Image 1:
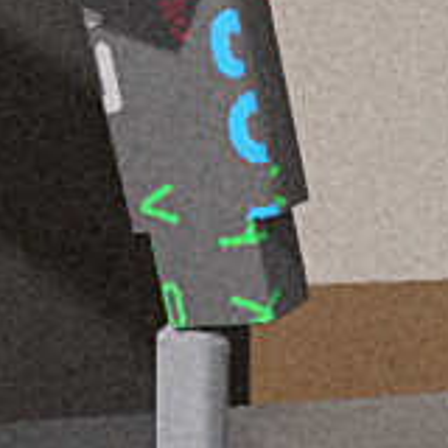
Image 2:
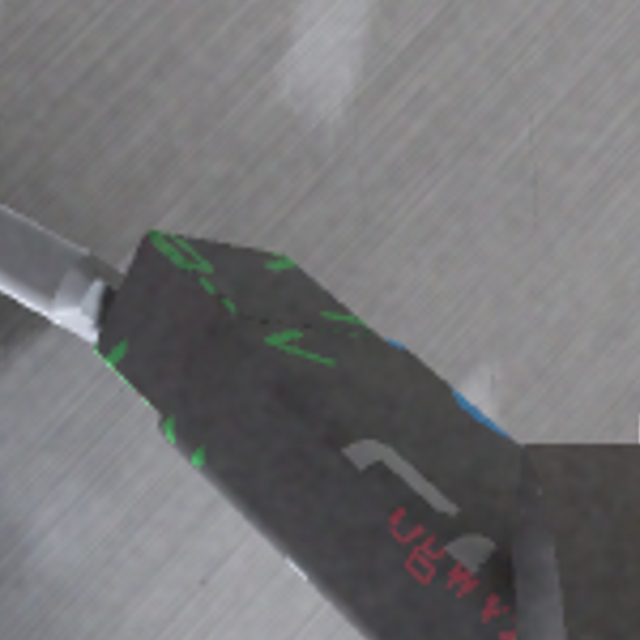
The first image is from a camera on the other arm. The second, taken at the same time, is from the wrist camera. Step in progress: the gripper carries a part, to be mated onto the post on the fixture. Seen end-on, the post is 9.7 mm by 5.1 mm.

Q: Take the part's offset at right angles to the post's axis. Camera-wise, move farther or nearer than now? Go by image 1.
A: Farther

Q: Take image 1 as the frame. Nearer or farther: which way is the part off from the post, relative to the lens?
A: Nearer

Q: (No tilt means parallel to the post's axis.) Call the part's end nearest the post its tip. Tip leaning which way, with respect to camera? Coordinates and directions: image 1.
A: Away from the camera.

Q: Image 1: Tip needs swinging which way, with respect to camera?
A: Toward the camera.

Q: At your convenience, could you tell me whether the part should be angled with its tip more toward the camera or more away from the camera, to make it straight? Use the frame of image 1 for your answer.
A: Toward

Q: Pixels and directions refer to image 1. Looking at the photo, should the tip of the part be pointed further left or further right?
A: It should be pointed further left.

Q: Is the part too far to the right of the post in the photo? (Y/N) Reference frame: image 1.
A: Y
